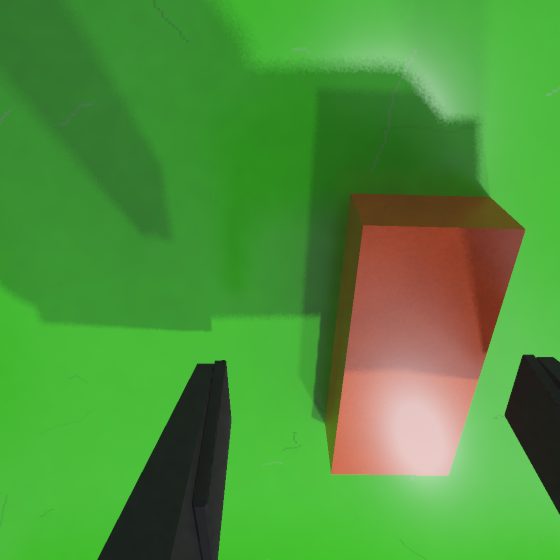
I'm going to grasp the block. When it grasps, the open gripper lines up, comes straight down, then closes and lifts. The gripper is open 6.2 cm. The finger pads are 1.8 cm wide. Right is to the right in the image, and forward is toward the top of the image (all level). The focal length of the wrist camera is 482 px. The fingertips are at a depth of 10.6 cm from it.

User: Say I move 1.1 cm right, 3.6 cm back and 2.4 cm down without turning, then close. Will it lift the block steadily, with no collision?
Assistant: Yes
